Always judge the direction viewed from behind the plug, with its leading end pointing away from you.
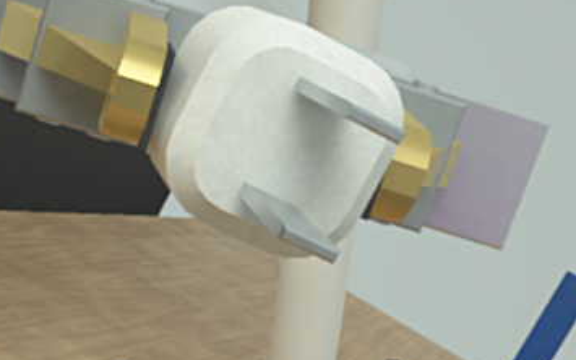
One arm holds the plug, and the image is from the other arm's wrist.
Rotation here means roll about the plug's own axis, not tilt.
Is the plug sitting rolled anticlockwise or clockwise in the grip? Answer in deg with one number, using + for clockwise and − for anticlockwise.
-9.7
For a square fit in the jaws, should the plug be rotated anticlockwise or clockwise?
clockwise
